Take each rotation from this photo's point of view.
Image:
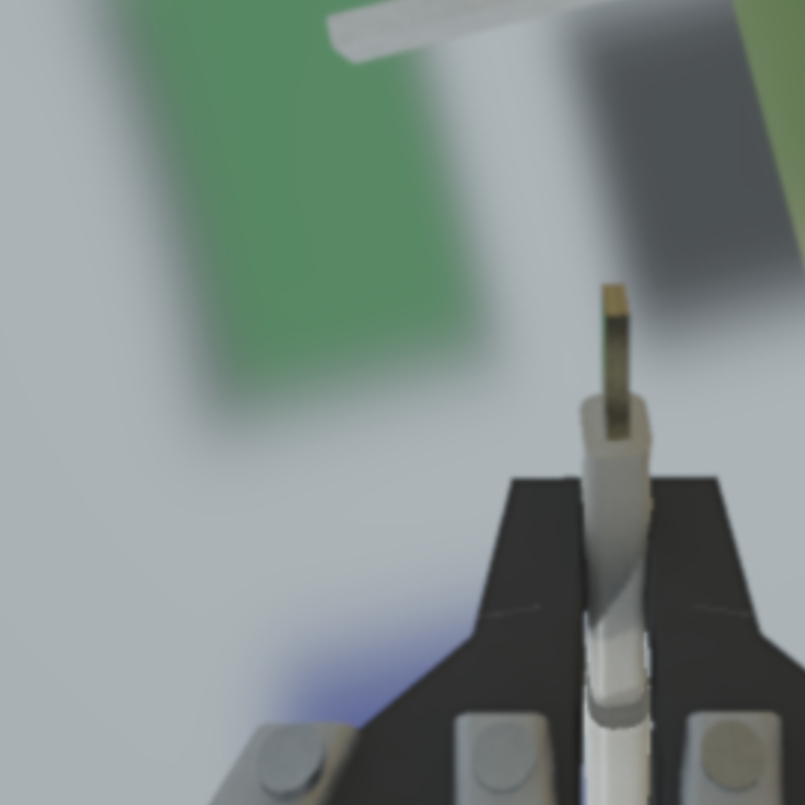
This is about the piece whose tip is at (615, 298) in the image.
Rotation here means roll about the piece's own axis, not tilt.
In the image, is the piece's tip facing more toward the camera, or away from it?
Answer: Toward
